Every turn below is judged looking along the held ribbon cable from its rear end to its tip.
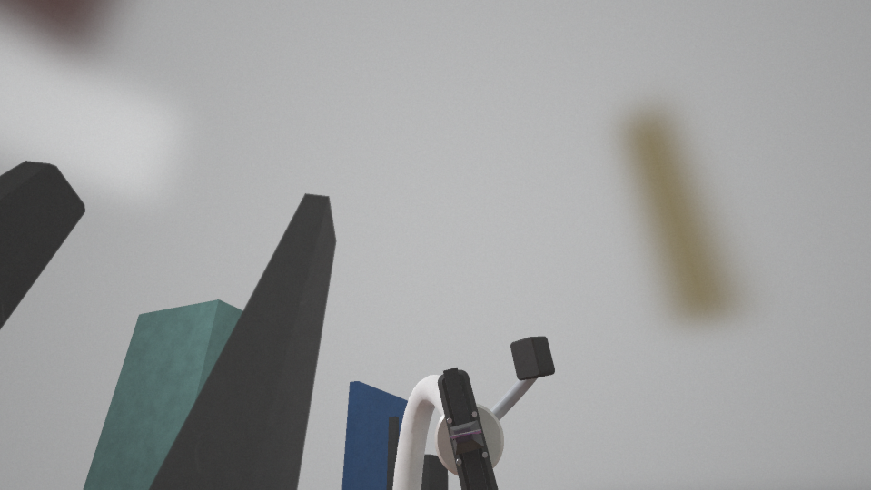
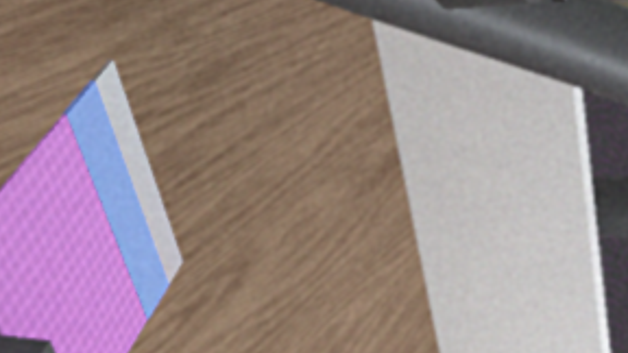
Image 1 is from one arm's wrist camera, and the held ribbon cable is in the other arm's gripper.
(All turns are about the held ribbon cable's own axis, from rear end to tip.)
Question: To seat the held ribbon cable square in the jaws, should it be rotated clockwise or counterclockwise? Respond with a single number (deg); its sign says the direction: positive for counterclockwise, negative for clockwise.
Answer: -3
